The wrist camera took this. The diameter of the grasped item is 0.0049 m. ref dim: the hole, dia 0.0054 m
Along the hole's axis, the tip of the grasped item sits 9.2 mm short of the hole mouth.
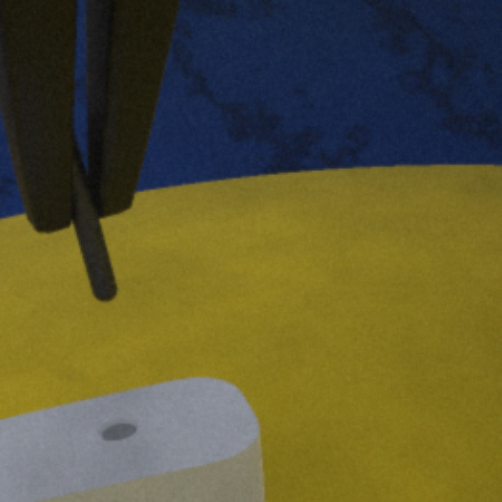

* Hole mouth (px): [118, 429]
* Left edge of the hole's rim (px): [101, 432]
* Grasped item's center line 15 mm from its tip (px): [88, 228]
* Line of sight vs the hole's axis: 60 deg
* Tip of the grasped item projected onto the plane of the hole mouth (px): [117, 343]
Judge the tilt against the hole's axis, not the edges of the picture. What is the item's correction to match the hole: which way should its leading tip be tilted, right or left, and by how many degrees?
Left, 2 degrees
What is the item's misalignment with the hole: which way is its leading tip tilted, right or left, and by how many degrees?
Right, 2 degrees
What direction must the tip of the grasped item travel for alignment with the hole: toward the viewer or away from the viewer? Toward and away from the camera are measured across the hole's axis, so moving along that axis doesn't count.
Toward
